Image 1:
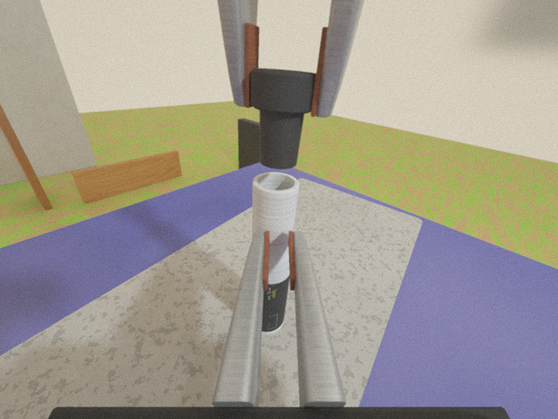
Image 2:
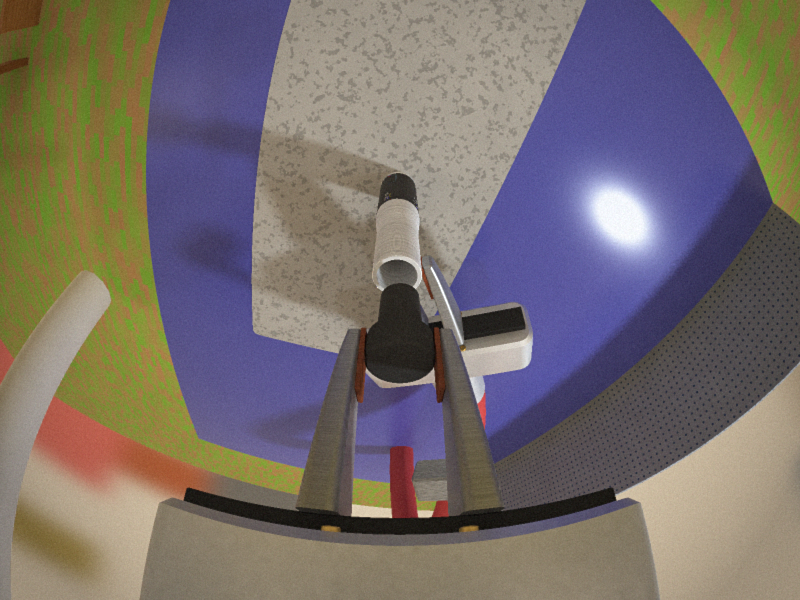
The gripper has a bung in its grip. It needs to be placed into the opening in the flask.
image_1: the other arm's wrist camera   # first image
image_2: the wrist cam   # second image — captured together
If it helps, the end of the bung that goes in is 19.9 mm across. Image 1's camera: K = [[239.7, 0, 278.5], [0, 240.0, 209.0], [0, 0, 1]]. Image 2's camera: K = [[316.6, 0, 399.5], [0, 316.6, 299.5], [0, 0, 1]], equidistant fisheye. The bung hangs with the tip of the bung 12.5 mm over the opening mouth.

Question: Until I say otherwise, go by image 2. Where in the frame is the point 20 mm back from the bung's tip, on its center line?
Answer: [399, 328]
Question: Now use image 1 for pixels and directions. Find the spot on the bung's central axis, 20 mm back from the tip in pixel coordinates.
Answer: [281, 120]
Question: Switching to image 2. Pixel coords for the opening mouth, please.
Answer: [397, 276]
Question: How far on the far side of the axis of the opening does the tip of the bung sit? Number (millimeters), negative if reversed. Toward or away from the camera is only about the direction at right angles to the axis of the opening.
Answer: 4
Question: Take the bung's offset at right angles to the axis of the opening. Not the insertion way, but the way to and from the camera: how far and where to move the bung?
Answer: 4 mm closer to the camera
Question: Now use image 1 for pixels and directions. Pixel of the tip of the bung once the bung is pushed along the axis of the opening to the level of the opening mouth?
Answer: [276, 184]
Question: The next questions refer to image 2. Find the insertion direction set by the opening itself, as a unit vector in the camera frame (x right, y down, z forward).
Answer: [0.00, -0.66, 0.75]
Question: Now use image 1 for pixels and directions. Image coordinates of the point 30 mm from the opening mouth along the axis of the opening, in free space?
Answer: [280, 124]
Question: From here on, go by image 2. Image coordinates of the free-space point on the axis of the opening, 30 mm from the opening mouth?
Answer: [396, 318]
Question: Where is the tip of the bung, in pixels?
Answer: [399, 298]
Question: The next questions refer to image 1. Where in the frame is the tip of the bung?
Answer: [278, 162]
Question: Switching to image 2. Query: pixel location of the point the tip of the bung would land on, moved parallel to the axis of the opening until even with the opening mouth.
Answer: [399, 282]
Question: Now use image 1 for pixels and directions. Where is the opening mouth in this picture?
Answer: [276, 181]
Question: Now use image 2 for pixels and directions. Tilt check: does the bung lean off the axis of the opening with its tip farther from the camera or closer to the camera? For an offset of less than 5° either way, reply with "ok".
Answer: ok
